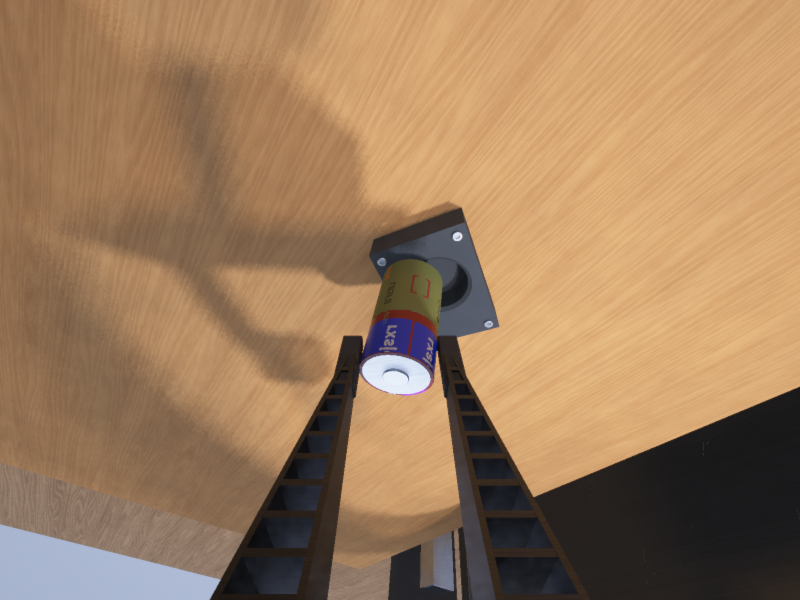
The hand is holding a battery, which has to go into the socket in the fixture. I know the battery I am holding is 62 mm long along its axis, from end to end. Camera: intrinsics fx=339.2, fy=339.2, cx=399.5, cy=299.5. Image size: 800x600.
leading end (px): (412, 282)
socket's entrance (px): (438, 286)
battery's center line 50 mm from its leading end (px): (399, 355)
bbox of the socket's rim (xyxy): [408, 260, 468, 309]
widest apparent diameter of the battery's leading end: 59 px
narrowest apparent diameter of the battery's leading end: 44 px
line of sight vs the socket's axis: 35°
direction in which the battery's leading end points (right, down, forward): [0.15, -0.70, 0.70]
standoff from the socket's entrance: 2.5 mm
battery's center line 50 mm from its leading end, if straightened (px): (408, 345)
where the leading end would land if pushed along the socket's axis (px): (412, 279)

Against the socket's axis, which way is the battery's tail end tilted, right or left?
left

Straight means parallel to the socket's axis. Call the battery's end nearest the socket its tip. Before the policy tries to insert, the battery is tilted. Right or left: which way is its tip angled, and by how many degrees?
Right, 5 degrees

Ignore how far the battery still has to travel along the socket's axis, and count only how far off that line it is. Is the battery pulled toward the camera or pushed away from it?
pulled

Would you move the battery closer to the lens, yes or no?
No

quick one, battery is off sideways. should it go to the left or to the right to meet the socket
to the right

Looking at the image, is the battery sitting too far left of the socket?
Yes

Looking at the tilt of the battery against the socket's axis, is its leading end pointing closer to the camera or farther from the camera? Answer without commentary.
closer

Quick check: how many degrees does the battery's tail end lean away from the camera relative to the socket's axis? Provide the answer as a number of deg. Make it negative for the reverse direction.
8
